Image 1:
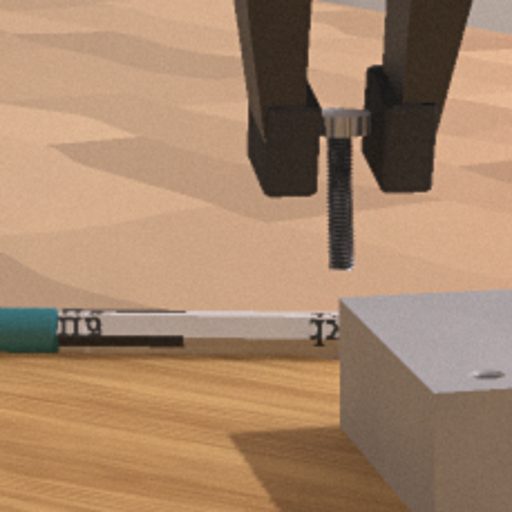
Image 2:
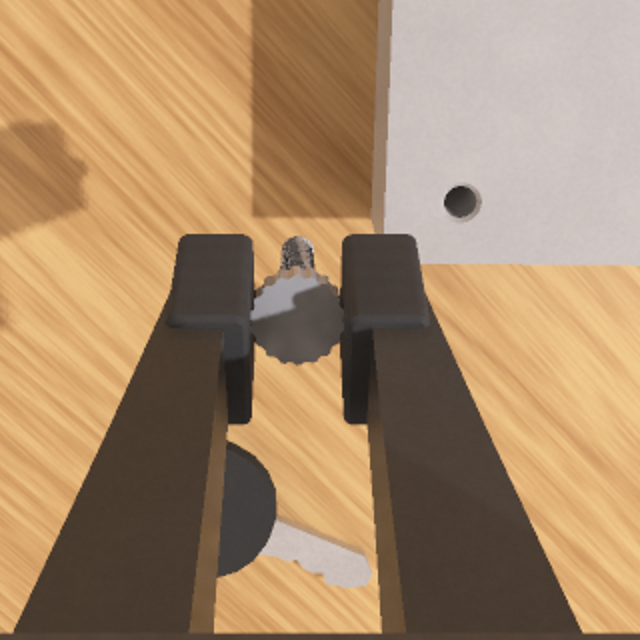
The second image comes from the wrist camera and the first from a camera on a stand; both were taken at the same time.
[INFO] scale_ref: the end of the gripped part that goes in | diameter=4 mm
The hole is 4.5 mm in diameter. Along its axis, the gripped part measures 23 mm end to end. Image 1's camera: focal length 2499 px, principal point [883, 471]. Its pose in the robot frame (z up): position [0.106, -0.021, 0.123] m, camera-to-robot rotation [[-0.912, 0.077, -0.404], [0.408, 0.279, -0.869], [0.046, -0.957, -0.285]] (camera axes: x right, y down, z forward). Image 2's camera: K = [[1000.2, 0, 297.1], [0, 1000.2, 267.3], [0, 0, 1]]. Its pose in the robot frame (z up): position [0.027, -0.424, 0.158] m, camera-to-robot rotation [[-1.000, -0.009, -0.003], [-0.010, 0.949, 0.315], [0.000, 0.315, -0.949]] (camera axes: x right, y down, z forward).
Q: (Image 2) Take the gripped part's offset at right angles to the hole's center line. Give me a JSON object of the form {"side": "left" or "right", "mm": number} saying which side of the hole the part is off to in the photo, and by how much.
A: {"side": "left", "mm": 21.9}
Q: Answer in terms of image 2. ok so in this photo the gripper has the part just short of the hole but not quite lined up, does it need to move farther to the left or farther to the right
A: farther to the right
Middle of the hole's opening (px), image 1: [486, 374]
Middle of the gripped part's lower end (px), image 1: [341, 268]
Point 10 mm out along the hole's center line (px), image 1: [486, 311]
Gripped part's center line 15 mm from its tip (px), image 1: [339, 168]
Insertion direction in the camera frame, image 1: [-0.05, 0.96, 0.29]
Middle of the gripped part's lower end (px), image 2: [297, 250]
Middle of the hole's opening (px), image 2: [460, 203]
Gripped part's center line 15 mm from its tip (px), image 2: [297, 292]
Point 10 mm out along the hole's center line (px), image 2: [472, 222]
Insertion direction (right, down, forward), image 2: [0.00, -0.32, 0.95]
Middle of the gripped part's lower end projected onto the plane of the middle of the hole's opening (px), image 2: [297, 211]
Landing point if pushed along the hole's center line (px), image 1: [343, 386]
